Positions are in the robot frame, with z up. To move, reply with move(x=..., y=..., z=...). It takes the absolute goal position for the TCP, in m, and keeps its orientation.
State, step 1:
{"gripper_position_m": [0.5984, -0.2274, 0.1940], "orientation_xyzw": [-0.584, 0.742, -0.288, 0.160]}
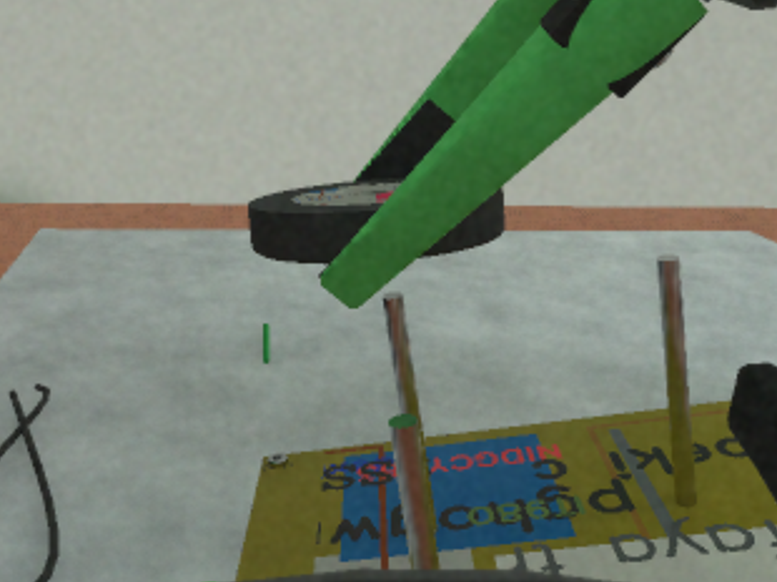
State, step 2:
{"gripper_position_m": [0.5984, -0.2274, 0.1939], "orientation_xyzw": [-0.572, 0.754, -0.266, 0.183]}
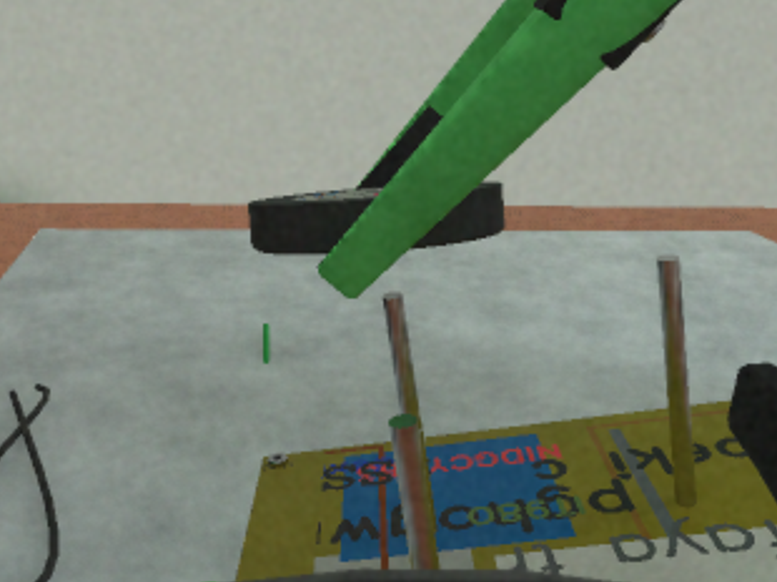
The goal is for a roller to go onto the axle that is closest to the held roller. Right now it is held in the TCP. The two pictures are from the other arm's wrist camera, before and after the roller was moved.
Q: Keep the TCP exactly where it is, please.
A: move(x=0.5984, y=-0.2274, z=0.1939)
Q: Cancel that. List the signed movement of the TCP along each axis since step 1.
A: [0.0000, 0.0000, -0.0001]
